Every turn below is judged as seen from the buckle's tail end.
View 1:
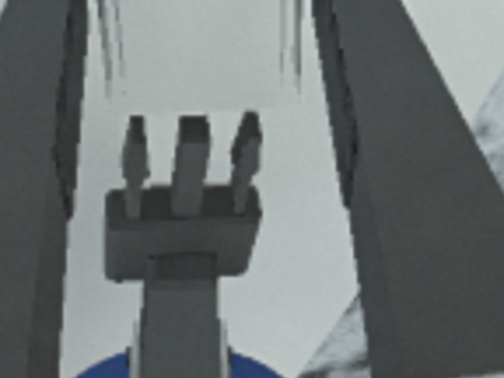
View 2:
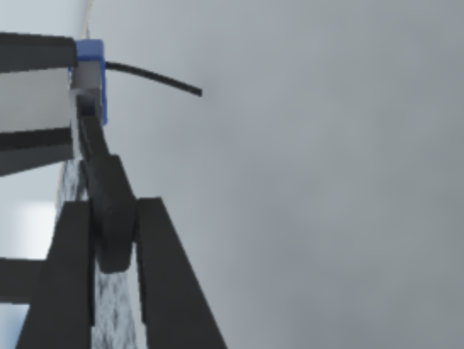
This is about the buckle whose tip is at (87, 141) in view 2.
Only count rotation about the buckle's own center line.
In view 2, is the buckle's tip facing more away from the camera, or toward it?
away
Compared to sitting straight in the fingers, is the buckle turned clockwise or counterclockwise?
clockwise
